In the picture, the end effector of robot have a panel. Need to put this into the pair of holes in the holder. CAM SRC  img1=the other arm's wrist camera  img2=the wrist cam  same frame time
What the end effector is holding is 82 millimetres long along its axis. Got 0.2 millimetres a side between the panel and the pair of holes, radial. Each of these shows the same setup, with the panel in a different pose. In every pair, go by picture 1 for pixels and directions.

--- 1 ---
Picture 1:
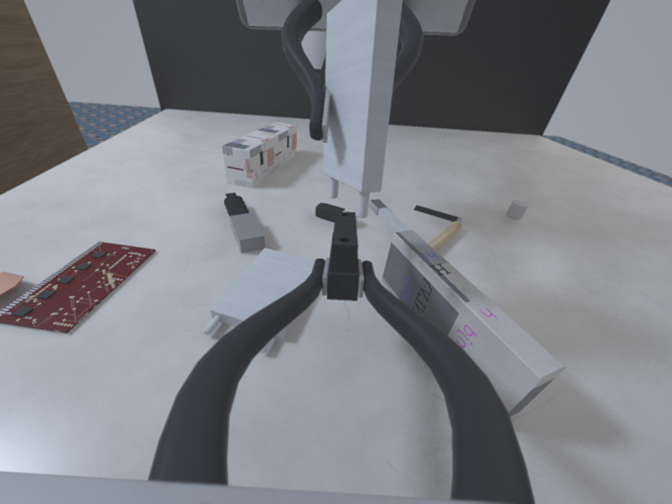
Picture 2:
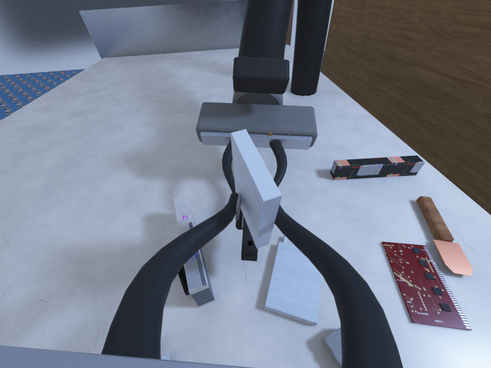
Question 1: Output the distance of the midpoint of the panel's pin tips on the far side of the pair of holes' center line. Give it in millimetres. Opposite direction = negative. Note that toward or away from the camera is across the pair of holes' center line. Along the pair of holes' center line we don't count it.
5.0
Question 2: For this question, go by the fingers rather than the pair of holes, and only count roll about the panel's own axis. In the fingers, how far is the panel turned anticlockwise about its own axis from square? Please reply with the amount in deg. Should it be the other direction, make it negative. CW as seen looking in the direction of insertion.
24
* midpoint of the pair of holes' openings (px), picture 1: (345, 225)

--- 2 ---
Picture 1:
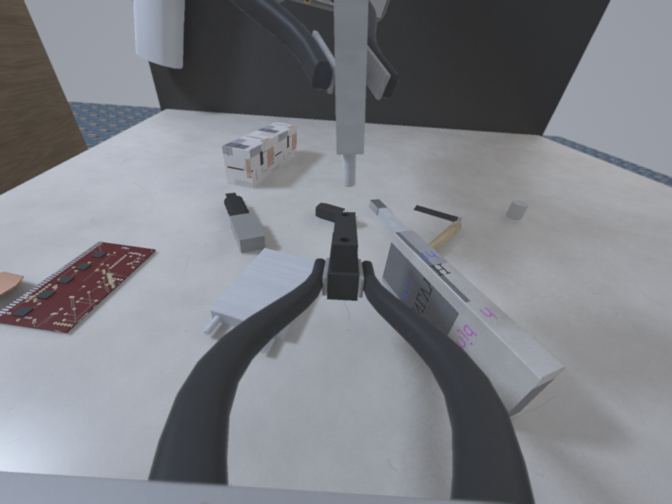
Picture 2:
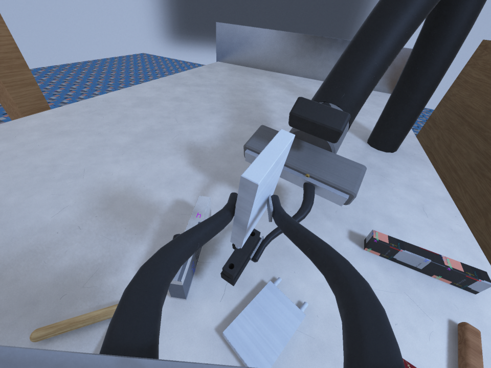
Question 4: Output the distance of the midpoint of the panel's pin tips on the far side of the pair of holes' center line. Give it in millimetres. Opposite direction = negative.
-8.2
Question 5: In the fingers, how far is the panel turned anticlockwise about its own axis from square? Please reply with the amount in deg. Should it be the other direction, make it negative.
-26
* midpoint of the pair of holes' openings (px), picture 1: (345, 225)

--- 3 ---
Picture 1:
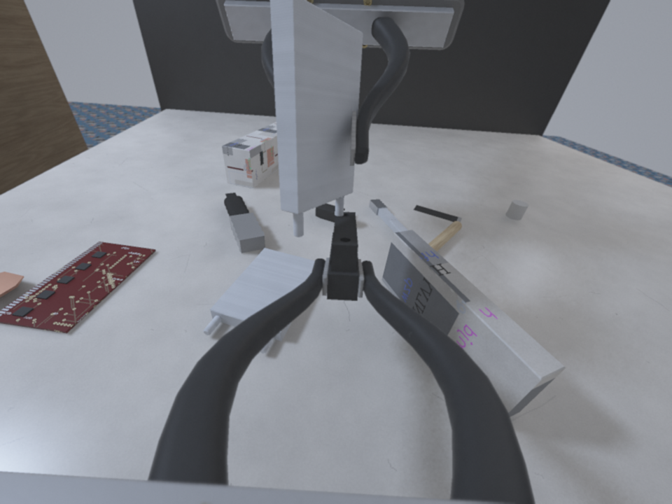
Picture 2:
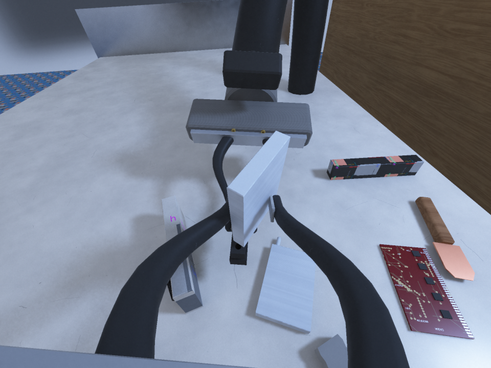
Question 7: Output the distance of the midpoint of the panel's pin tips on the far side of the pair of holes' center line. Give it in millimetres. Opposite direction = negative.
0.0
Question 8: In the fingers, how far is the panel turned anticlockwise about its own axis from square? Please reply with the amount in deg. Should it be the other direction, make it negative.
-30
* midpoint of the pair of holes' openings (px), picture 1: (345, 225)

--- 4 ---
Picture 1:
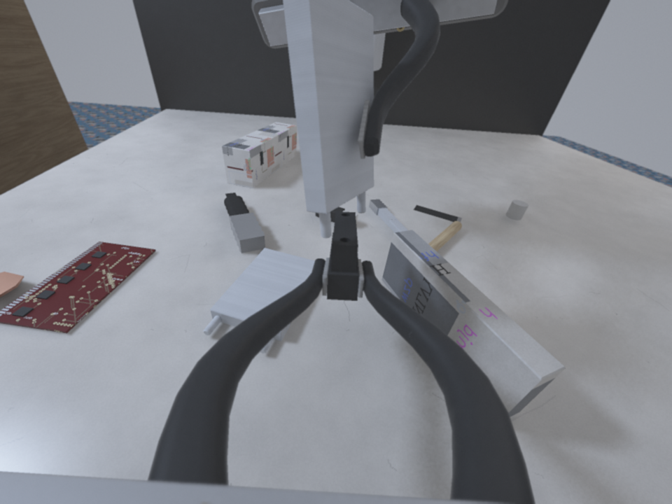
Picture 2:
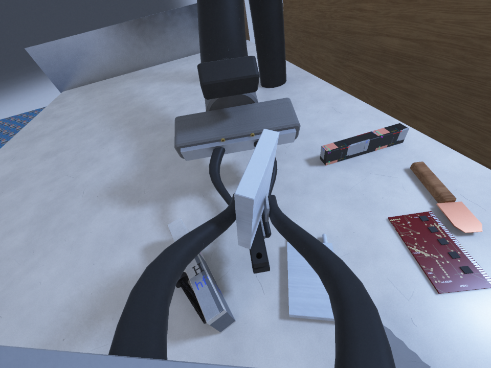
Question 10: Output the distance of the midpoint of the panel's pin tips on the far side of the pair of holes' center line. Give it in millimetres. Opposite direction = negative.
-6.1
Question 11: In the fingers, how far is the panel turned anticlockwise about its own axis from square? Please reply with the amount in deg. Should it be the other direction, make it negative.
-15
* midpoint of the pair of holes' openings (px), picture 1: (345, 225)

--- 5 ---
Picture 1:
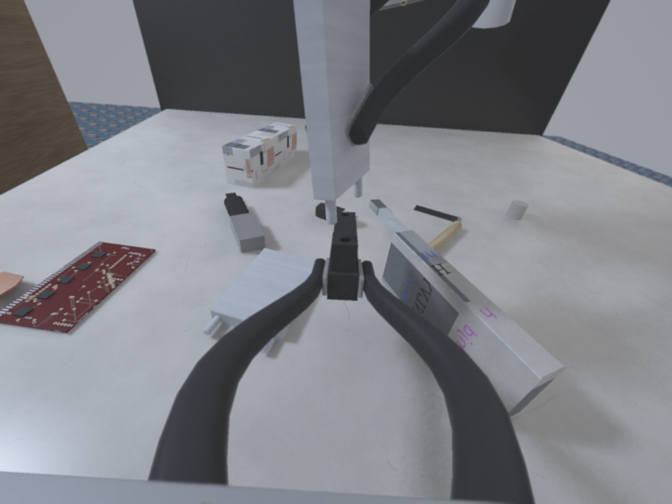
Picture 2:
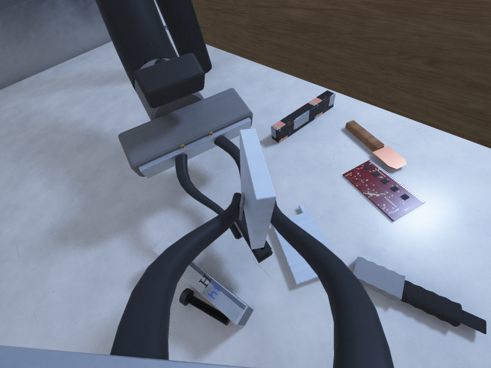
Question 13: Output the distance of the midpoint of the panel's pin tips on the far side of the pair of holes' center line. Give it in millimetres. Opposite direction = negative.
0.0
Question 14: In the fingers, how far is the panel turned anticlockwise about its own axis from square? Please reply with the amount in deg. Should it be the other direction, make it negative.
14
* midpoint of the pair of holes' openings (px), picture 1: (345, 225)
